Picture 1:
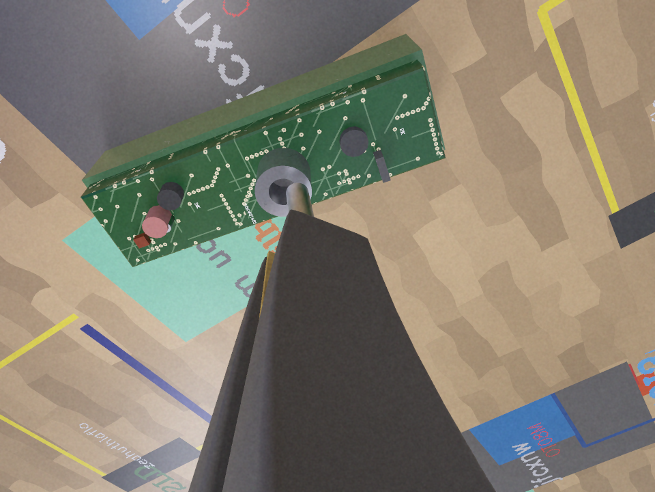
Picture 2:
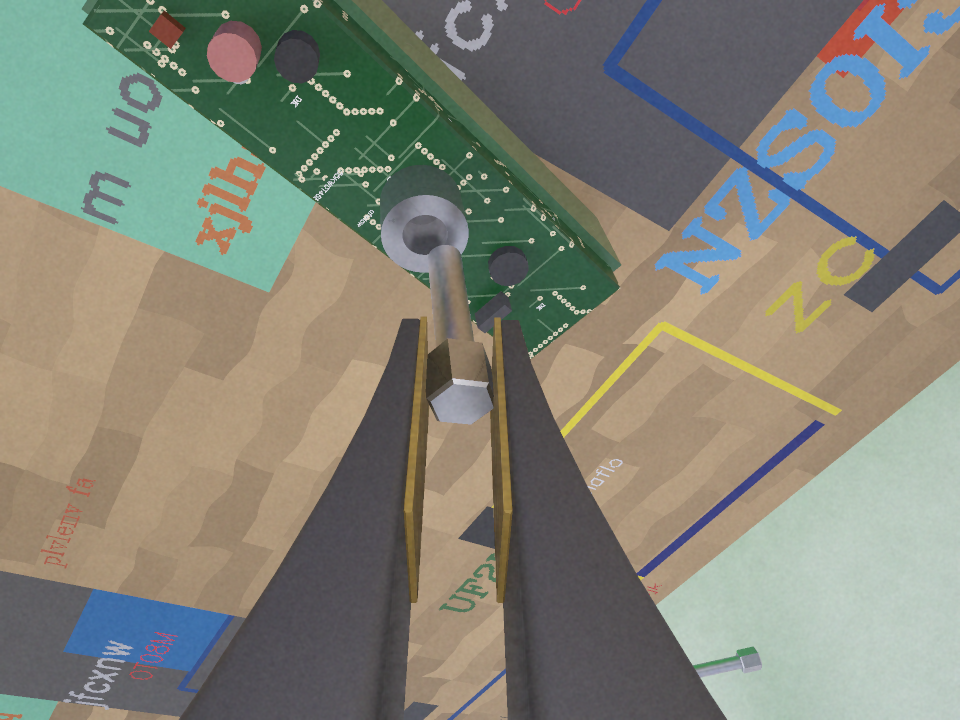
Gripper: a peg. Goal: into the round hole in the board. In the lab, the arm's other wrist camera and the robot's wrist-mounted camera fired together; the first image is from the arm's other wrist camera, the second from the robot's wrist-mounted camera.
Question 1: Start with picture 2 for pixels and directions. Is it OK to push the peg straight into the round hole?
Not yet. Swing the peg's rear end 6° toward the camera, pivoting on its tip. Move the peg 2.7 mm left and 2.9 mm toward the camera. Then slide it straight in.
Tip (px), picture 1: [297, 192]
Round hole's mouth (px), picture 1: [283, 192]
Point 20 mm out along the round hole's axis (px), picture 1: [282, 233]
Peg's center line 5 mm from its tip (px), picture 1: [299, 203]
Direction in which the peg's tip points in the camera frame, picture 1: [-0.15, -0.59, 0.79]
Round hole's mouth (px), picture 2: [425, 235]
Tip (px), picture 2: [444, 258]
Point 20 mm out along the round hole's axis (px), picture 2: [433, 302]
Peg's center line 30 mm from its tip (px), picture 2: [460, 390]
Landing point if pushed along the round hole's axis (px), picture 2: [442, 247]
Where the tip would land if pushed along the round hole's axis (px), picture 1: [297, 186]

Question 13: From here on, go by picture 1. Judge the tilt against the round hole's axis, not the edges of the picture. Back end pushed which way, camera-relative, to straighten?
Toward the camera.
